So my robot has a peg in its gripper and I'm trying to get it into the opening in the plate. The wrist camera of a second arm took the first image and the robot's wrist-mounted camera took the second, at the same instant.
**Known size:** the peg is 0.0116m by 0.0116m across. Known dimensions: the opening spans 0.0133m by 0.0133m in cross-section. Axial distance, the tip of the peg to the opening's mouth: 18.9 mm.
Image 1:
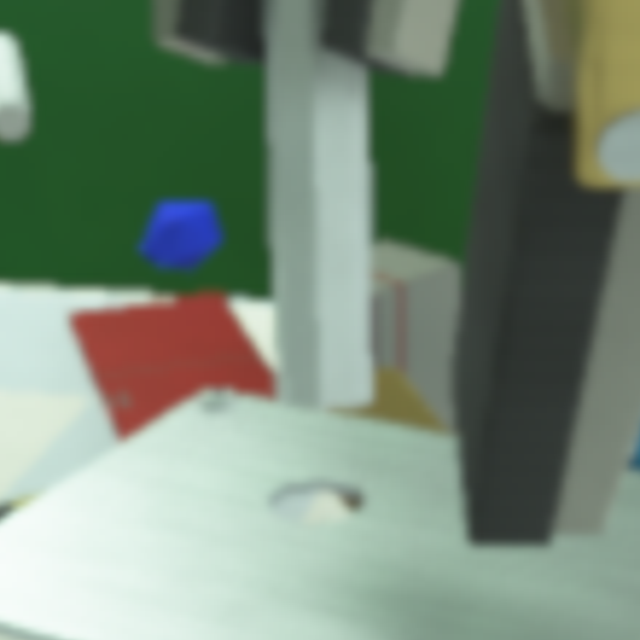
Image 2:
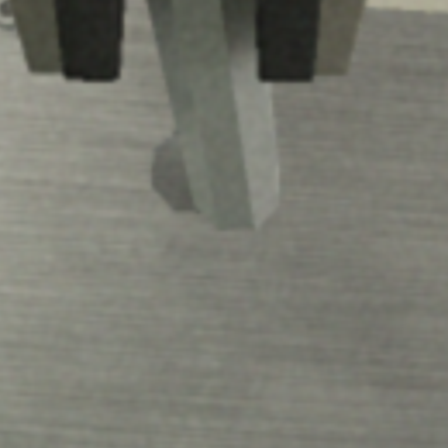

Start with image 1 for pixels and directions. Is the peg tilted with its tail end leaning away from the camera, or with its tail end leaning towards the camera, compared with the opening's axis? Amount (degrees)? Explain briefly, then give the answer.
If it were straight, the peg would be seen about 67° from end-on
It's seen about 82° from end-on
Its tail end leans 82 - 67 = 15° away from the camera, so its lower end points towards the camera
=> Away, 15 degrees
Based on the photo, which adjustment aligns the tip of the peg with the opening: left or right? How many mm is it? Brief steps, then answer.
Lower end at (323, 403), opening at (315, 500)
Gap along the axis ≈ 18.9 mm
Pushed straight in, it lands at (327, 532)
Its miss has a component of 10.4 px right
Scale that way ≈ 7.24 px/mm
Offset = 10.4 / 7.24 = 1.4 mm
=> Left, 1.4 mm
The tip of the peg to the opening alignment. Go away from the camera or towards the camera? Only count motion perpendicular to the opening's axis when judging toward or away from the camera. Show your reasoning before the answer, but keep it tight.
Image 1: lower end at (323, 403), opening at (315, 500)
Image 2: lower end at (237, 192), opening at (195, 169)
Let g be the gap along the axis, d the offset away from image 1's camera, and s the offset to the right in image 1
s ≈ 1.4 mm
In image 1 it looks 12.7 mm out along the axis: 0.9 g + 0.43 d = 12.7
In image 2 it looks -3.0 mm out along the axis: 0.26 g + 0.86 d + 0.44 s = -3.0
Solving: g = 18.8 mm, d = -9.9 mm
=> Away
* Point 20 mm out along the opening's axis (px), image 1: (312, 367)
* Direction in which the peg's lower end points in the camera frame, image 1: [0.03, 0.96, 0.26]
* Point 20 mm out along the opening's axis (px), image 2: (195, 131)
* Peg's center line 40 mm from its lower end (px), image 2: (208, 23)
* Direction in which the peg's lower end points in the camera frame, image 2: [0.09, 0.48, 0.87]
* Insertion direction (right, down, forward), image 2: [-0.02, 0.26, 0.97]
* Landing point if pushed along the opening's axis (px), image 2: (233, 223)
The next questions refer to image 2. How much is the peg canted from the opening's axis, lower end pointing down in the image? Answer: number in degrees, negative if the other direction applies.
14
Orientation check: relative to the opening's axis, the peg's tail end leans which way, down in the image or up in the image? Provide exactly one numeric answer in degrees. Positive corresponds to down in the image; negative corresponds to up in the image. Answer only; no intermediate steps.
-14
